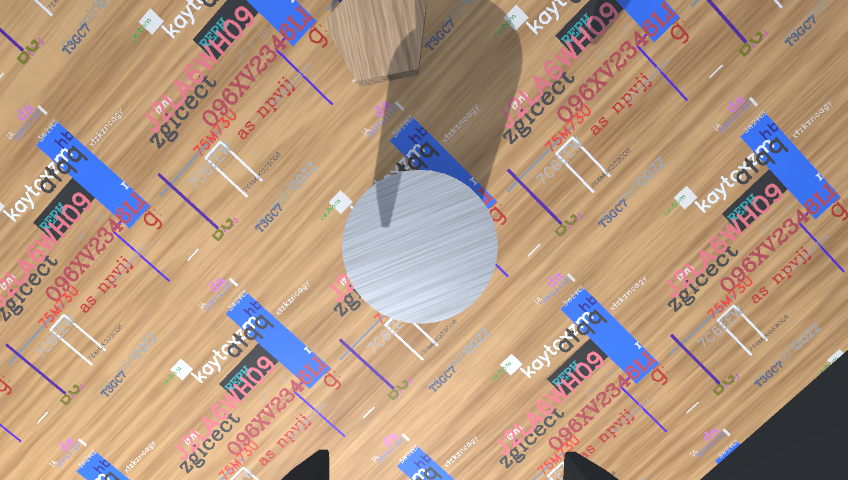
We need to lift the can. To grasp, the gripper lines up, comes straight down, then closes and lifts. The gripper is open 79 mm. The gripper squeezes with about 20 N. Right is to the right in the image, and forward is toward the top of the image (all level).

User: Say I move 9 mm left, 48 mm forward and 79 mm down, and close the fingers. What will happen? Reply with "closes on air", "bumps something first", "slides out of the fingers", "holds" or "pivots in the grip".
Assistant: holds

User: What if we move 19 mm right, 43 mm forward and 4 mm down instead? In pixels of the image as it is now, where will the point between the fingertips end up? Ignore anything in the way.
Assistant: (505, 338)

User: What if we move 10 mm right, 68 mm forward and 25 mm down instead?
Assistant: (472, 254)
